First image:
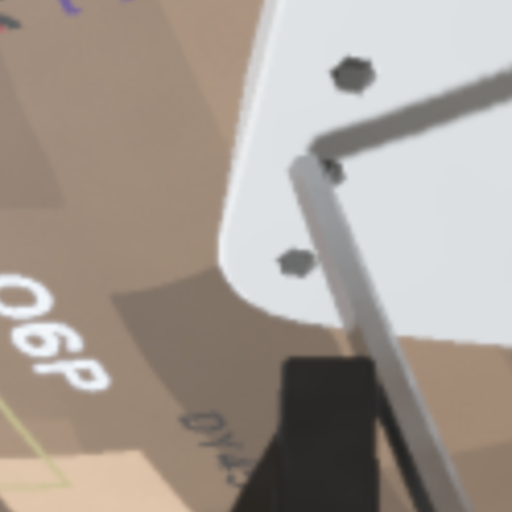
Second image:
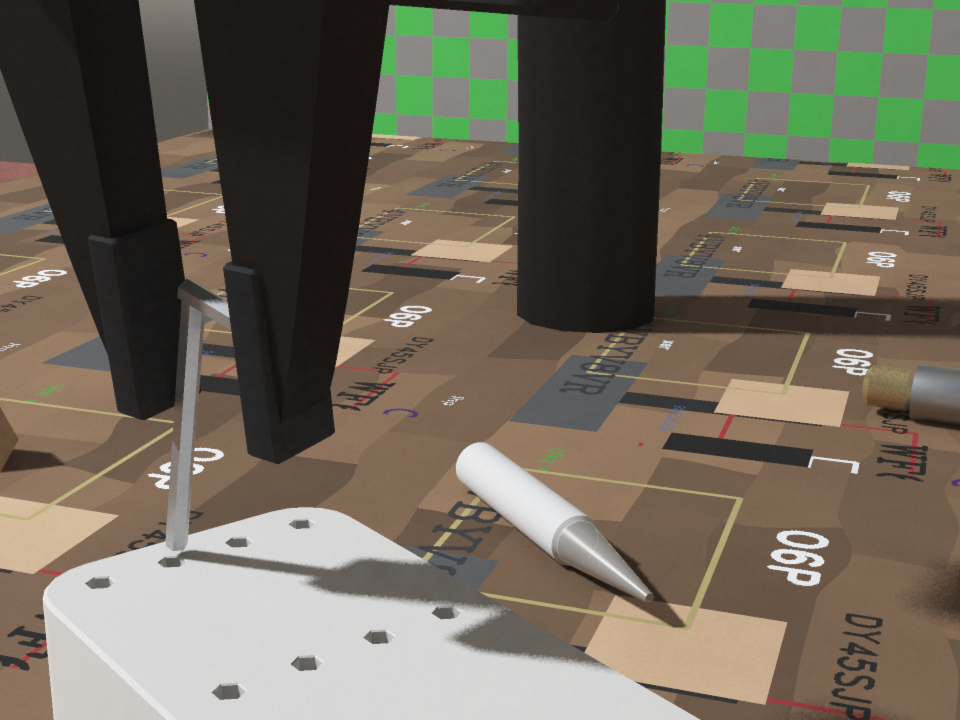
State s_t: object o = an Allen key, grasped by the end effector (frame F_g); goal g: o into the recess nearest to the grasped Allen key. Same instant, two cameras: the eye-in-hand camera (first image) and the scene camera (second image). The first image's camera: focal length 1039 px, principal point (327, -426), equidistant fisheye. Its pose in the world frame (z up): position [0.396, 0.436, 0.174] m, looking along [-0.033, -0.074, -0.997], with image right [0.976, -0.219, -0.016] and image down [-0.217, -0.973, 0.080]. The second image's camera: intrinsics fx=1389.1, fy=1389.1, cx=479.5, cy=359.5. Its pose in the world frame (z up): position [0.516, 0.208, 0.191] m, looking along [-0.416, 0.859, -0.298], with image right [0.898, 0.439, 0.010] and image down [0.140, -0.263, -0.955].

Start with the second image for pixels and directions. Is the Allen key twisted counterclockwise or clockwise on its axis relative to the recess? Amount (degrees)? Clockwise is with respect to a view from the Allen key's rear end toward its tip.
13.9° counterclockwise

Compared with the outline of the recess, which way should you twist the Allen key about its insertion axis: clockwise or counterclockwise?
Twist it clockwise.

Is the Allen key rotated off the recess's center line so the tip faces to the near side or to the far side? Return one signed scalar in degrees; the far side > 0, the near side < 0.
14.6

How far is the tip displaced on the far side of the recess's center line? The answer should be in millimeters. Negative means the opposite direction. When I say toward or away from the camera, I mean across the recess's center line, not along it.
3

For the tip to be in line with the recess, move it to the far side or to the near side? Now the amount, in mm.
3 mm to the near side

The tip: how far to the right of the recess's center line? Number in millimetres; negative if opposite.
1

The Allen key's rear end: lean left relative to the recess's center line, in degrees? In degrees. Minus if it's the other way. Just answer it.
-5.7

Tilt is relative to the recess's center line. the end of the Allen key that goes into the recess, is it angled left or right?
left
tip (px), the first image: (305, 165)
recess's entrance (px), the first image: (325, 176)
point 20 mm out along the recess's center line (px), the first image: (320, 317)
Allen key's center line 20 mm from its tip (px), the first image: (362, 315)
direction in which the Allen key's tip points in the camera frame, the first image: [-0.24, -0.15, 0.96]
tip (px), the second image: (176, 545)
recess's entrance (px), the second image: (172, 561)
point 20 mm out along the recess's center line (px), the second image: (165, 447)
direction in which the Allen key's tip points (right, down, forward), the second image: [-0.16, 0.85, 0.50]
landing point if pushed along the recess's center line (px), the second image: (176, 553)
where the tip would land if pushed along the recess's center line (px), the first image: (305, 157)

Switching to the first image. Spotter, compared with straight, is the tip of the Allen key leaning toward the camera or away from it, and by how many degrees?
Toward the camera, 3.9°

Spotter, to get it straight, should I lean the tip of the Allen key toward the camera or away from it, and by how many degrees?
Away from the camera, 3.9°

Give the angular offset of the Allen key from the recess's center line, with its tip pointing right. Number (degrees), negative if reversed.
-15.2

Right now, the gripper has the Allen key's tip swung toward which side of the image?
Left
